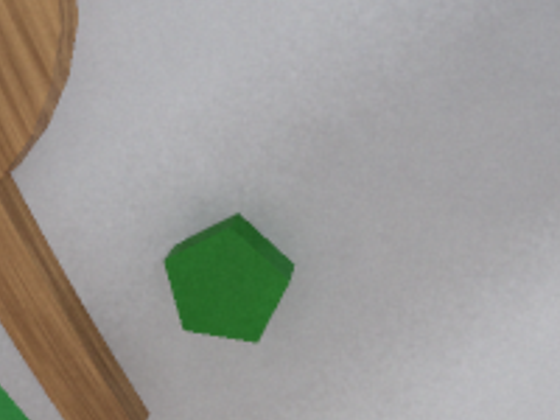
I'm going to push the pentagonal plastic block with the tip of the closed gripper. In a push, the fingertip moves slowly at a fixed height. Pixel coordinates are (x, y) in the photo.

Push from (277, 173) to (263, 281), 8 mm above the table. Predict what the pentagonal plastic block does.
It slides, and turns clockwise by about 20° (seen from above).

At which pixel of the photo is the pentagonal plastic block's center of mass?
(228, 281)
